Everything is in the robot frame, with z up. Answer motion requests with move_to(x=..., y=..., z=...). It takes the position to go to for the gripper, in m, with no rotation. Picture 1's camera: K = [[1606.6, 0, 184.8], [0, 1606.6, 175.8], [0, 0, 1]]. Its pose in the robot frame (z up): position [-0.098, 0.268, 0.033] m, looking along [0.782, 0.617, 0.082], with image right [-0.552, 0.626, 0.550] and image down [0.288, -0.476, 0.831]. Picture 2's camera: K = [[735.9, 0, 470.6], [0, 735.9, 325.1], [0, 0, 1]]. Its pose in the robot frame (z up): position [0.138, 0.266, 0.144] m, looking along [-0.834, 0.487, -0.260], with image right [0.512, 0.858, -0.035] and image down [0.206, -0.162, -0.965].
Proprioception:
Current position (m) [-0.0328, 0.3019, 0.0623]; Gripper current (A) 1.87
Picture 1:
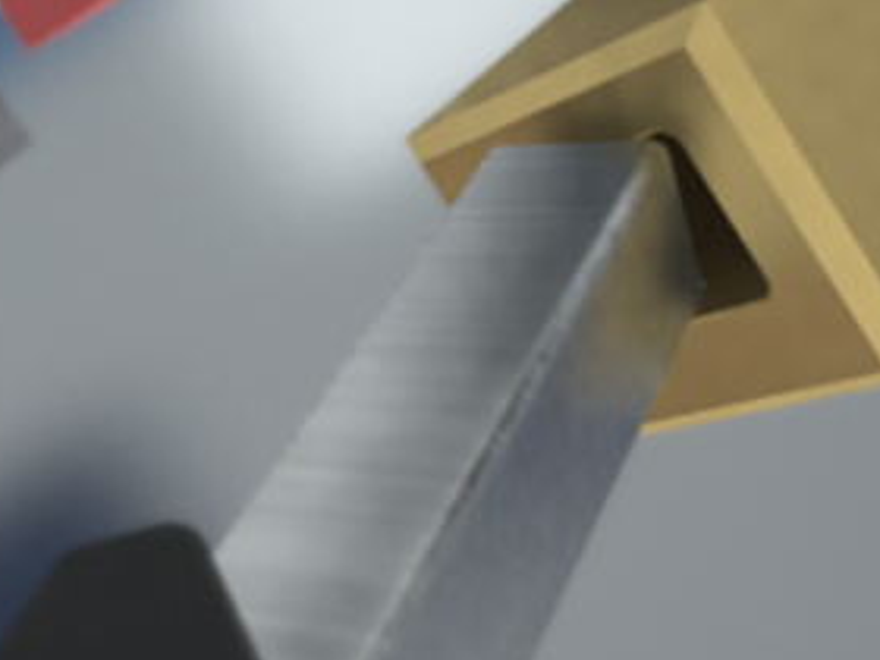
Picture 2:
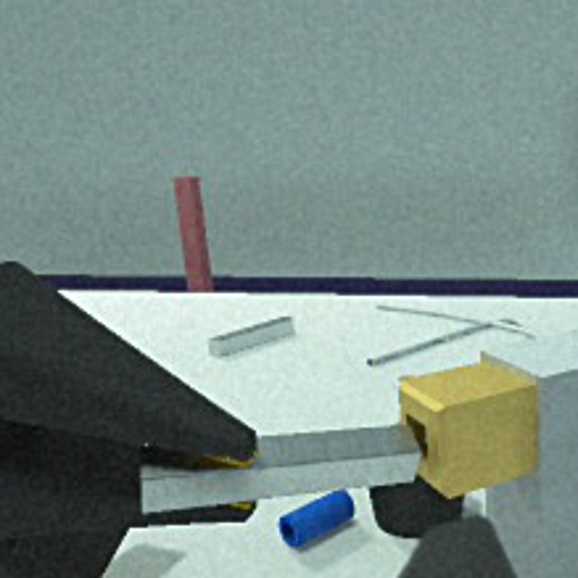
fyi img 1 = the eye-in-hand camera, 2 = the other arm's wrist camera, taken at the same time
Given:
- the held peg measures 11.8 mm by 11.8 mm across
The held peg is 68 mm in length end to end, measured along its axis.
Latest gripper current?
1.87 A
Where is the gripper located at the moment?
[-0.0328, 0.3019, 0.0623]
